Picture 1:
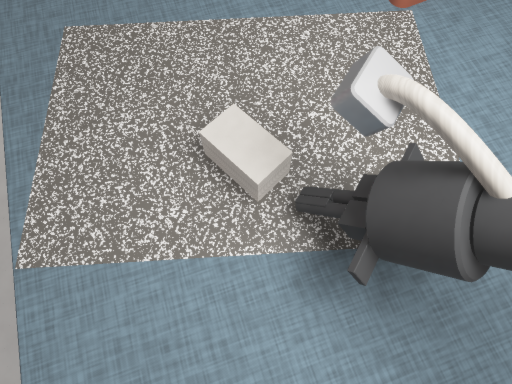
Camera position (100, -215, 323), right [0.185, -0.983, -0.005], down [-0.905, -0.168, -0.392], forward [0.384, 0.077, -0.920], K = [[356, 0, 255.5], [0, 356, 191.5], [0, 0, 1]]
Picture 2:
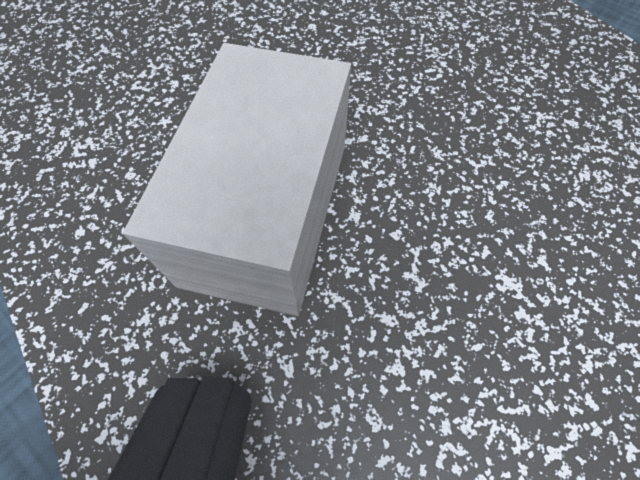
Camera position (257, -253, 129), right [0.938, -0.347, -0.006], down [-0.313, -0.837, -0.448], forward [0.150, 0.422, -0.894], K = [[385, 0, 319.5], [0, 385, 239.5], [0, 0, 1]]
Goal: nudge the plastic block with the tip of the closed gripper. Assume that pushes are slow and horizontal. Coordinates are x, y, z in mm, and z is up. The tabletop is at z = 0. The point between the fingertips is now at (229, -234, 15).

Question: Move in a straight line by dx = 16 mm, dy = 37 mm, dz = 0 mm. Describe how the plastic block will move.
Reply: It slides along with almost no turn.
